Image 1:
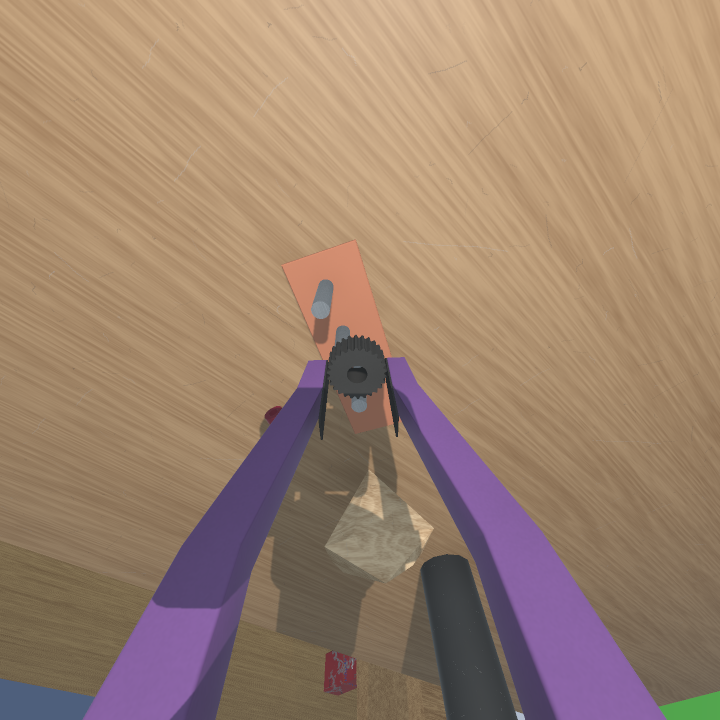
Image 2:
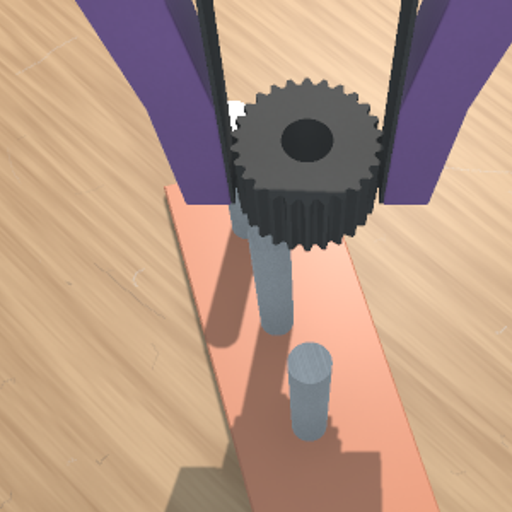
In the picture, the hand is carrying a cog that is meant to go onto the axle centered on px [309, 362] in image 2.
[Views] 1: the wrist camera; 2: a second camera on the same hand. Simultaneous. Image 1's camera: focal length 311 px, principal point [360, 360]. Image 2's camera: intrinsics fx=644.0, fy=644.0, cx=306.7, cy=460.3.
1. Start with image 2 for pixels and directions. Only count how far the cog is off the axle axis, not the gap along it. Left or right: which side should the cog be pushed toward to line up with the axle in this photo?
right

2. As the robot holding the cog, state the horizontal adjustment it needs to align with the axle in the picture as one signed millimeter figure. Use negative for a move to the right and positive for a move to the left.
-1 mm

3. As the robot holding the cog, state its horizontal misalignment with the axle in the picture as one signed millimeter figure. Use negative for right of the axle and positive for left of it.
+1 mm

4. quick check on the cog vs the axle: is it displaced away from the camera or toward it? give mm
away from the camera, 33 mm

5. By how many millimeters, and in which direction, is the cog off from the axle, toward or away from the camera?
33 mm away from the camera

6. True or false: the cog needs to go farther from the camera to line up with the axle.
False
